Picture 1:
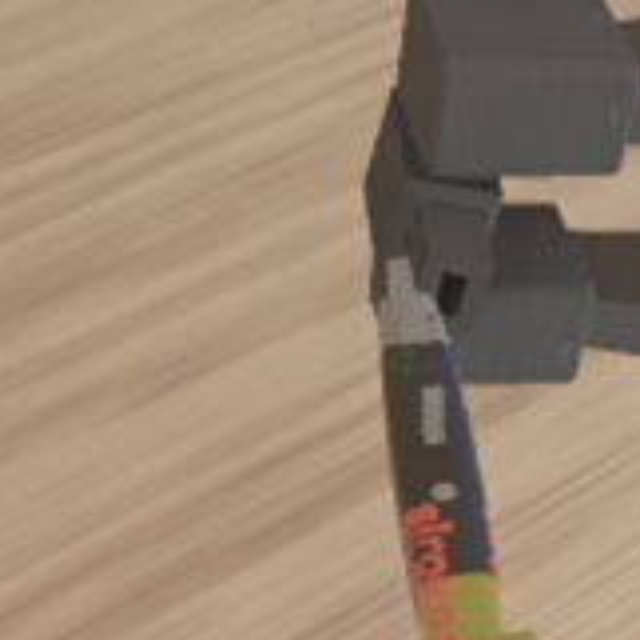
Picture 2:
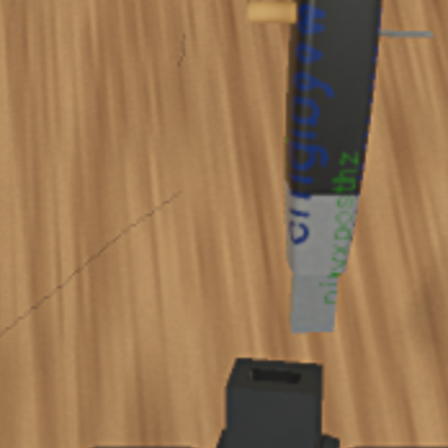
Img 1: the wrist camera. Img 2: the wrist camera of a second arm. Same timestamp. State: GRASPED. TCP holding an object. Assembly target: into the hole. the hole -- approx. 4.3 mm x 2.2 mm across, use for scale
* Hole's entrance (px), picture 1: (450, 295)
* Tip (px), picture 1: (398, 277)
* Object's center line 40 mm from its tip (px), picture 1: (459, 606)
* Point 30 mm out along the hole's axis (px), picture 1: (495, 539)
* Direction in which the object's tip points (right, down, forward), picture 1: [-0.14, -0.63, 0.77]
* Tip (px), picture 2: (310, 328)
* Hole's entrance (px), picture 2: (275, 375)
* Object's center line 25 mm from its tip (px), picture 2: (332, 48)
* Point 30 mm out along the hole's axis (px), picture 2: (281, 25)
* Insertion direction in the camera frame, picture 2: [-0.02, 0.91, 0.41]
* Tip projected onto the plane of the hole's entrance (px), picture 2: (310, 350)
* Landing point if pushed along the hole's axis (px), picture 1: (396, 262)
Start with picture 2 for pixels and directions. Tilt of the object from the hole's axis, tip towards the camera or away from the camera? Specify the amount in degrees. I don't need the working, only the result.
0°
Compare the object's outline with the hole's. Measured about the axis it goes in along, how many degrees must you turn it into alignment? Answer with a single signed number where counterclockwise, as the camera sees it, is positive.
-17 degrees
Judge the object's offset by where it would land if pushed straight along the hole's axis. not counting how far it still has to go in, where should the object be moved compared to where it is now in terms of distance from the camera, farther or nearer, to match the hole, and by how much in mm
nearer, 4.9 mm
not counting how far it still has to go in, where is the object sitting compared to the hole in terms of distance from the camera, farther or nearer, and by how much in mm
farther, 4.9 mm
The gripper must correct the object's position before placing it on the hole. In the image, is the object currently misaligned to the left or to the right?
To the right
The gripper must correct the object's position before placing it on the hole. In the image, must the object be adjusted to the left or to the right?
To the left
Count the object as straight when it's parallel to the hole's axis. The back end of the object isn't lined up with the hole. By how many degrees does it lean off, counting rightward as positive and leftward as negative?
+3°
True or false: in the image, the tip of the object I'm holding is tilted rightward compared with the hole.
False
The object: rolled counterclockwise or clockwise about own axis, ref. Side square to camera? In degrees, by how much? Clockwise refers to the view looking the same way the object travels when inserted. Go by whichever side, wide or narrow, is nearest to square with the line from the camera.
Unclear from this view: somewhere between 4° counterclockwise and 32° counterclockwise. I'd look again from closer, or from another side.
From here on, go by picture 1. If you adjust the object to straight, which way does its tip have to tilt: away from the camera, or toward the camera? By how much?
Toward the camera, 2 degrees
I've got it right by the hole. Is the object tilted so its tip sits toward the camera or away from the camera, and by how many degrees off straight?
Tip away from the camera, 2°
